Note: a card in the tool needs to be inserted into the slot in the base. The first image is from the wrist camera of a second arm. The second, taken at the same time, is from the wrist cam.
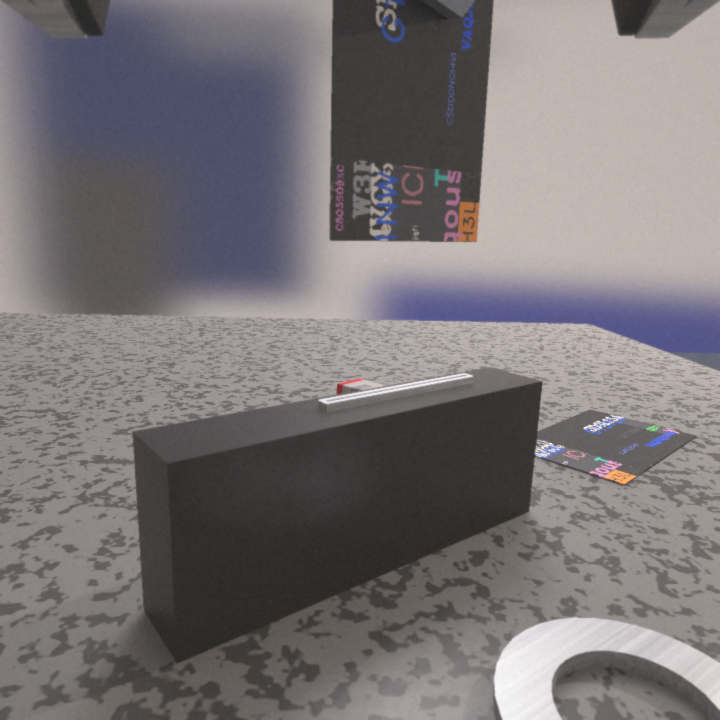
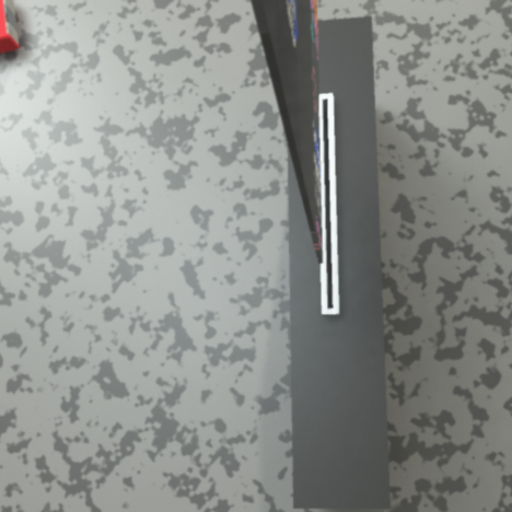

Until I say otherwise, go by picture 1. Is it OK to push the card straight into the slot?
Yes. It's lined up and straight, so push it straight in.

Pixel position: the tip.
[410, 241]

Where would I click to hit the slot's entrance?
[402, 386]

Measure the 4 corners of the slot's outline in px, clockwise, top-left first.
[327, 400], [462, 375], [466, 376], [330, 401]

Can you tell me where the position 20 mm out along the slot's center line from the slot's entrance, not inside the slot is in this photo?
[406, 319]

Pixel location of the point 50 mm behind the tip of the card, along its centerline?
[419, 44]

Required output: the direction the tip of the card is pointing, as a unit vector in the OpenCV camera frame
[-0.03, 0.97, 0.23]

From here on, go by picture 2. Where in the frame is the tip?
[317, 126]

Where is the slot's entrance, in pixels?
[327, 201]

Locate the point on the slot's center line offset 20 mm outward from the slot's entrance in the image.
[322, 170]

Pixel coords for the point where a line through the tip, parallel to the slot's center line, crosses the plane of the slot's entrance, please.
[328, 201]

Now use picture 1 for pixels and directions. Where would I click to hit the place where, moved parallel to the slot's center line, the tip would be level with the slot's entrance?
[403, 387]
